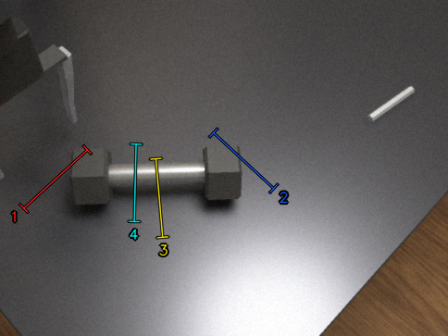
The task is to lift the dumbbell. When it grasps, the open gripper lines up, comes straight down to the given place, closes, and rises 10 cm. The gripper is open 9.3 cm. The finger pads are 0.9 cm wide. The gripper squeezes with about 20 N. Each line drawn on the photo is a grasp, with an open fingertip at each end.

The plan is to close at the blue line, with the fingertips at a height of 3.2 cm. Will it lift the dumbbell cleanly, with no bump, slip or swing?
No.
